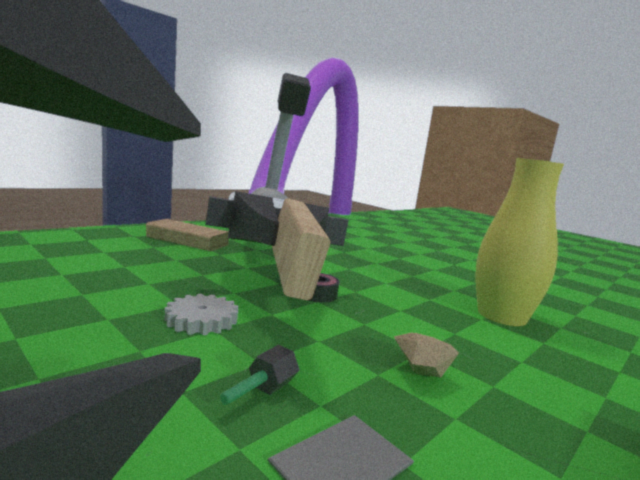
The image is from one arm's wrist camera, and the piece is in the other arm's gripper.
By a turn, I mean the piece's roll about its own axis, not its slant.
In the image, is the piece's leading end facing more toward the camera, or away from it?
Toward
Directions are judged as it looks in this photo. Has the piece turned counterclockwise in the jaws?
No
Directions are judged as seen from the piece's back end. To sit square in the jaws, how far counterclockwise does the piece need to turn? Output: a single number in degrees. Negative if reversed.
-6
